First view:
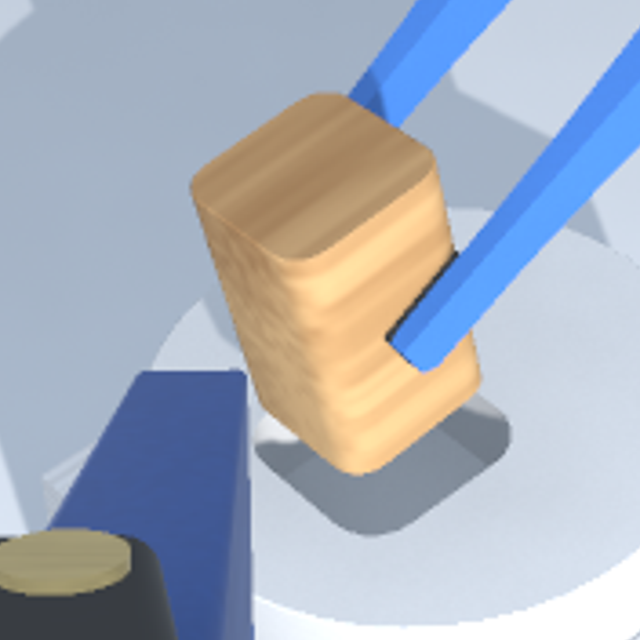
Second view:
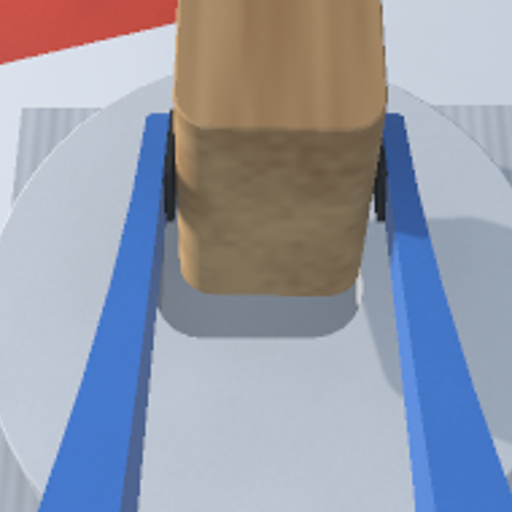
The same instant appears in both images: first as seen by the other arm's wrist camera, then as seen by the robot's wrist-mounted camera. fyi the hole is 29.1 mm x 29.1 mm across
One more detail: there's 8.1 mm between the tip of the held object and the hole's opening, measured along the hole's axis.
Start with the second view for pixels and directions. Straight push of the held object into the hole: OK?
Not yet. Tilt the held object's tail end 5 degrees toward the viewer, pivoting on its tip. Move the held object 1.7 mm to the left. Then push it straight in.
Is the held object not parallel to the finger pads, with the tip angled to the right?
no
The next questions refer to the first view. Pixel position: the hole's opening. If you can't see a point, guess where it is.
[381, 435]
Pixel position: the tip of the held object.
[368, 386]
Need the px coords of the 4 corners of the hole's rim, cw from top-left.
[231, 436], [391, 329], [533, 435], [369, 553]
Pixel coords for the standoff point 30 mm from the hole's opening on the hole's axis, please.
[360, 273]
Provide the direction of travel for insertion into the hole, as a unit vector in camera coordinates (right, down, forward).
[0.11, 0.73, 0.68]
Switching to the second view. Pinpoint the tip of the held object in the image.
[270, 217]
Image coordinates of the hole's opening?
[258, 241]
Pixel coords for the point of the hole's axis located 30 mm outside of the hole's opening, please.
[256, 139]
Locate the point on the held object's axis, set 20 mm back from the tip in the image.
[275, 135]
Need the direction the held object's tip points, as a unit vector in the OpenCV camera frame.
[-0.03, 0.61, 0.79]
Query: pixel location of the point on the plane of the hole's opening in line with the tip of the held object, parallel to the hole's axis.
[270, 242]
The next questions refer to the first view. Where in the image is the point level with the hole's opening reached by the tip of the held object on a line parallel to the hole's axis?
[374, 428]
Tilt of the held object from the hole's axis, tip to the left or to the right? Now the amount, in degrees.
right, 5 degrees
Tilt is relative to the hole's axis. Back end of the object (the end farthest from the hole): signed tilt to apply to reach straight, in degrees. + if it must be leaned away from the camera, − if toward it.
2°
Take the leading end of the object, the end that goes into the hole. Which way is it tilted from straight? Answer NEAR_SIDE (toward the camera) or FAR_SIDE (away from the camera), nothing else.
FAR_SIDE
